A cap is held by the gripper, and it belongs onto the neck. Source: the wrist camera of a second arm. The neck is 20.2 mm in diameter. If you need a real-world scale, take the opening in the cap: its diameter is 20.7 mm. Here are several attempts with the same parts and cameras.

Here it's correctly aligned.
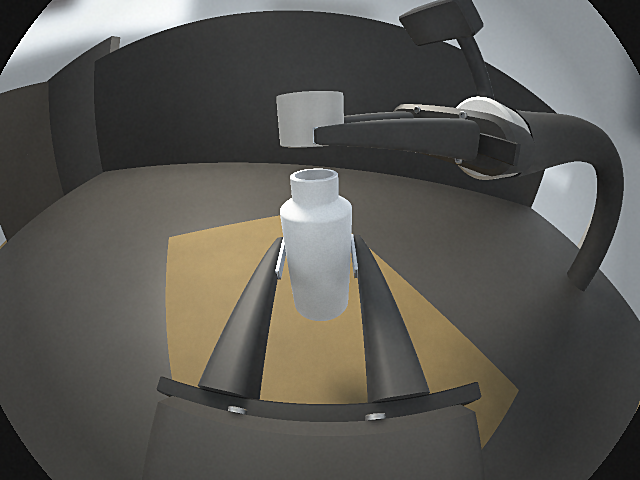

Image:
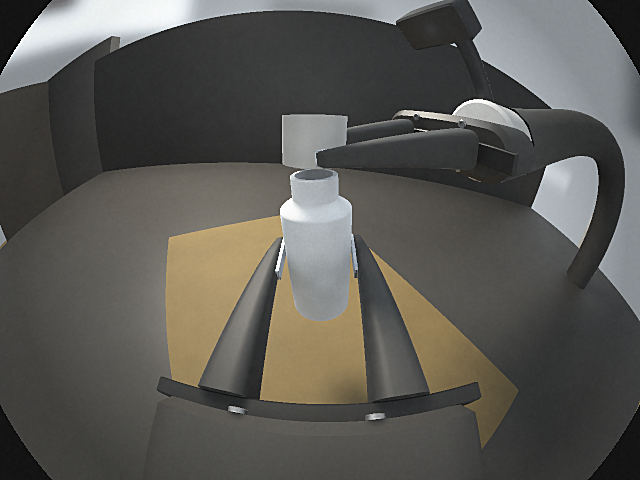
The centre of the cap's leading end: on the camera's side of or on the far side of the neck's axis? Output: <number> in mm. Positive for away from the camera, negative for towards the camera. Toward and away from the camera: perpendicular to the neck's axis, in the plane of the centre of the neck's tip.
0
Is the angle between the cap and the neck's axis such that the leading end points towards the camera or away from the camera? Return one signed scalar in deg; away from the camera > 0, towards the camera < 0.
-1
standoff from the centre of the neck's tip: 5 mm

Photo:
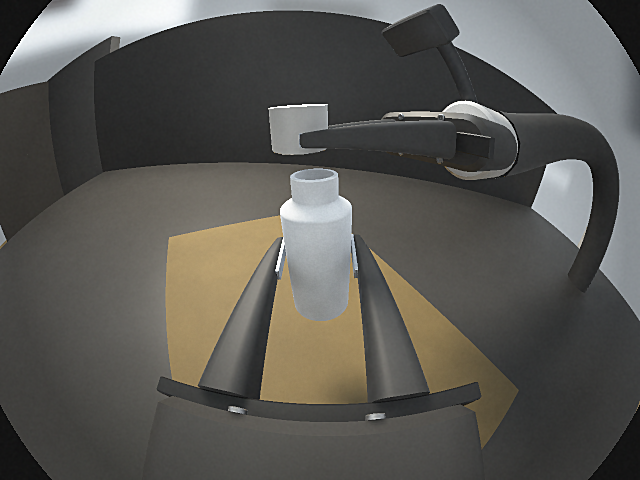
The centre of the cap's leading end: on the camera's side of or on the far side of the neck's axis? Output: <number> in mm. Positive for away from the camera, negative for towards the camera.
13
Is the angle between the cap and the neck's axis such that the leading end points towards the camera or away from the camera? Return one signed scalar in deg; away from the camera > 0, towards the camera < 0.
4
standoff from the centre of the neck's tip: 10 mm

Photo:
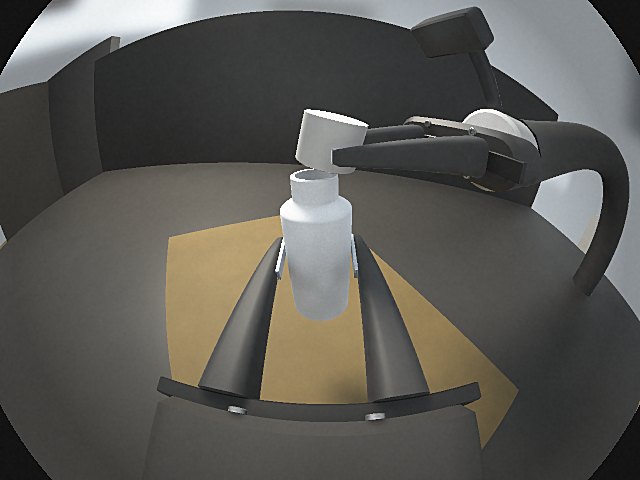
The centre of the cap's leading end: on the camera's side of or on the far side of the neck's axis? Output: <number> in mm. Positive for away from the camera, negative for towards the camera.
2
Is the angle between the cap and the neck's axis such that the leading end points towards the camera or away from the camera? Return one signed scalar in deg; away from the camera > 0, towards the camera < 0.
6
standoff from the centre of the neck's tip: 5 mm

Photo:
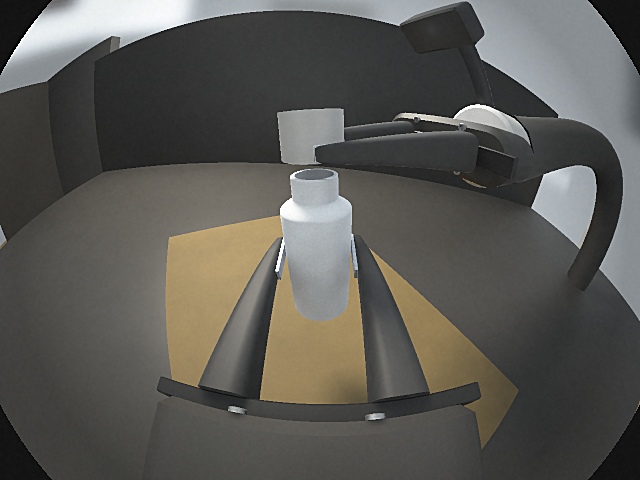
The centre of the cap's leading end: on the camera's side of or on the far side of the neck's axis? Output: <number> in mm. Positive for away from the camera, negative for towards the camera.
0
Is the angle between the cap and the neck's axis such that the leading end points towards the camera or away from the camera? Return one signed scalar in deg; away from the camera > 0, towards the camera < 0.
0
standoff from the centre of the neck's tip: 7 mm

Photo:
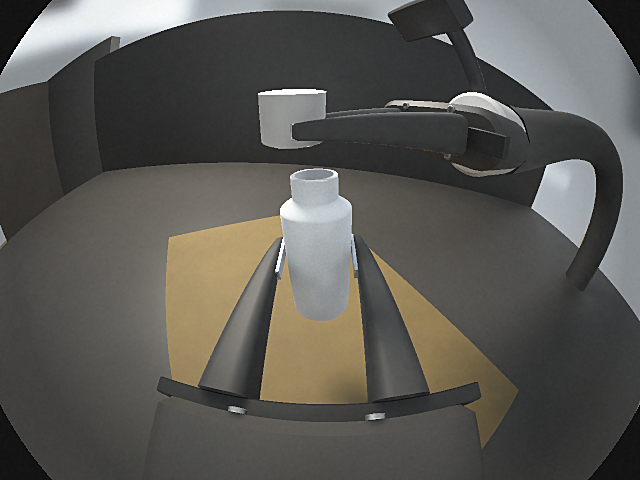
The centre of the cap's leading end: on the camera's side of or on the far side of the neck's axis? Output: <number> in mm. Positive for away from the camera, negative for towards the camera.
2
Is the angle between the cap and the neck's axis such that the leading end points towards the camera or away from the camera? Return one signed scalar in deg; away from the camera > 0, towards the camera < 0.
11
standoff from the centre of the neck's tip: 15 mm

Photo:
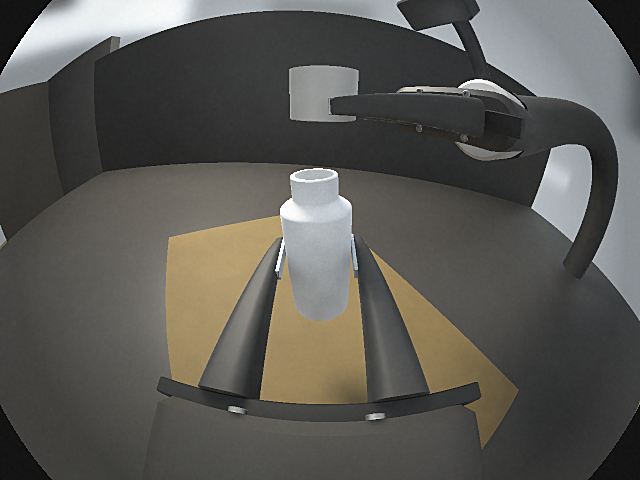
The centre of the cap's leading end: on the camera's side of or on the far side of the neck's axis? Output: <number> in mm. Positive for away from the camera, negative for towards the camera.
0
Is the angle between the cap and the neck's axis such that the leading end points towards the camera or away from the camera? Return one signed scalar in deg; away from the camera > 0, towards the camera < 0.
5
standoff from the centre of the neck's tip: 23 mm

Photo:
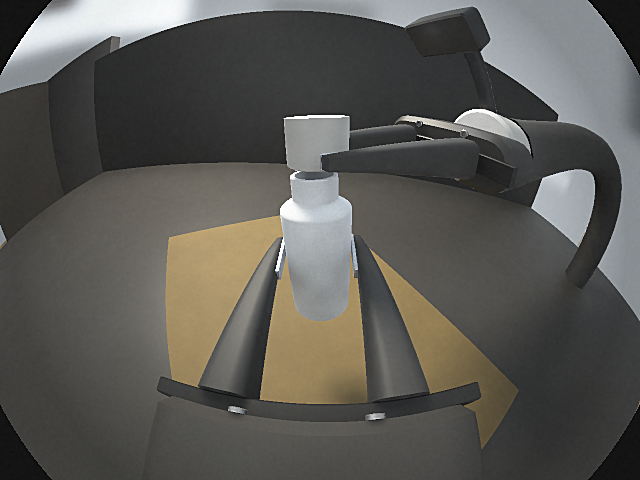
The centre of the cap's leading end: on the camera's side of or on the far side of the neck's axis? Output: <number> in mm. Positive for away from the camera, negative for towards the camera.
1
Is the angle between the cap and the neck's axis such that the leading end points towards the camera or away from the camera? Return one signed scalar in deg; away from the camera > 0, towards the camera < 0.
2
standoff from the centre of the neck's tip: 4 mm
